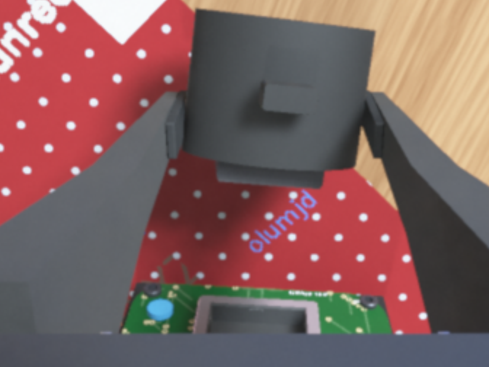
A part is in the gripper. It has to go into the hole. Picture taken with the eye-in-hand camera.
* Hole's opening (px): x=257, y=319
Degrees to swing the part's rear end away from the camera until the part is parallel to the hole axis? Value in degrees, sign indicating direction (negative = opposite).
-11
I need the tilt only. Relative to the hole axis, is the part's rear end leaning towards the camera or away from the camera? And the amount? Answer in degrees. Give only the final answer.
Away, 11°
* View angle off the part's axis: 75°
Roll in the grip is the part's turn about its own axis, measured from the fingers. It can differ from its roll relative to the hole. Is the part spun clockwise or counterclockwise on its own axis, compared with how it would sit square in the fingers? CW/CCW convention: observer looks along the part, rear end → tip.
Counterclockwise
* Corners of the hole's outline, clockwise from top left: x=212, y=303, x=304, y=308, x=306, y=337, x=208, y=331
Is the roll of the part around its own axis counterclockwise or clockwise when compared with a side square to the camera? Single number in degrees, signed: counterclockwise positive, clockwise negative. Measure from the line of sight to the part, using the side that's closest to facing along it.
9
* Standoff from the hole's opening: 47.6 mm
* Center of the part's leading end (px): x=267, y=179
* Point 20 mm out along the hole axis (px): x=261, y=262
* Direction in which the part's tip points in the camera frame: [-0.12, 0.98, 0.16]
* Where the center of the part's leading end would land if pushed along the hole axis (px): x=257, y=323
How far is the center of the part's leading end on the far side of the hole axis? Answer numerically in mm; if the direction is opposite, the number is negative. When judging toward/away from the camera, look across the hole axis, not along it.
-1.8
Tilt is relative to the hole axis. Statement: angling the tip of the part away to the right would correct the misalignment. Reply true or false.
true
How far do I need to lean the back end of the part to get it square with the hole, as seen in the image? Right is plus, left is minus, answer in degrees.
-3°
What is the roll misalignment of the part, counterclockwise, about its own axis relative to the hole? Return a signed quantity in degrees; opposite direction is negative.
7
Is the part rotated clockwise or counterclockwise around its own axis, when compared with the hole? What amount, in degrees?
Counterclockwise, 7°
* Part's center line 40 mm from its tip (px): x=285, y=31
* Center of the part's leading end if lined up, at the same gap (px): x=267, y=176
